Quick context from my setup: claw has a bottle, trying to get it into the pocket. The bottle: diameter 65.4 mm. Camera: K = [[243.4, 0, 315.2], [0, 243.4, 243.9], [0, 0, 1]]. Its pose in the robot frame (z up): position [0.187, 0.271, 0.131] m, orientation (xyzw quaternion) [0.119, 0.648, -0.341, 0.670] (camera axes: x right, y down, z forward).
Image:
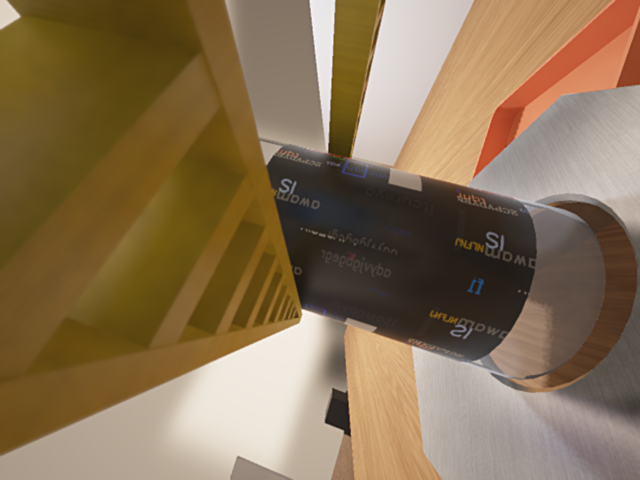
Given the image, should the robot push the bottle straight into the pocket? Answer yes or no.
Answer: Yes. It's lined up and straight, so slide it straight in.

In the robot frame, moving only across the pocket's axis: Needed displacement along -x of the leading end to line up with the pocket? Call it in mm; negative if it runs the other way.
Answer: 0.9

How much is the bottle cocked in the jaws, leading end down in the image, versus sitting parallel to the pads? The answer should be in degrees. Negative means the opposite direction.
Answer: -0.2

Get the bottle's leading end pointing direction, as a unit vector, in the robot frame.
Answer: [0.00, 0.00, -1.00]
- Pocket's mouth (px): [521, 287]
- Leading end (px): [520, 290]
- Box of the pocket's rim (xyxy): [470, 198, 628, 385]
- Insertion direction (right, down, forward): [0.95, 0.28, -0.13]

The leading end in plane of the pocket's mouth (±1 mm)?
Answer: Yes
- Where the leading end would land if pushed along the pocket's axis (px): [520, 291]
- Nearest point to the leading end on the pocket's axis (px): [521, 286]
